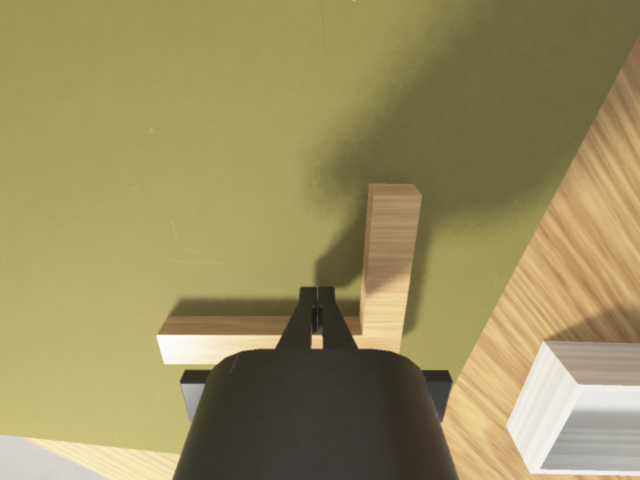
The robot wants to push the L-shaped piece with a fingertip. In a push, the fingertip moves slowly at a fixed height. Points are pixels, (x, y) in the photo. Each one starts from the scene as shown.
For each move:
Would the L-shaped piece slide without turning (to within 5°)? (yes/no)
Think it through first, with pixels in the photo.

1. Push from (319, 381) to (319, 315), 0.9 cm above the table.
Center of mass: (318, 313)
Looking along the push, its line passes 0.1 cm right of the center of mass.
That leaves almost no lever to turn it.
Answer: yes

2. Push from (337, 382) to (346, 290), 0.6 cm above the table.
Center of mass: (318, 313)
Looking along the push, its line passes 1.4 cm right of the center of mass.
Pushing on the right turns it counterclockwise.
Answer: no
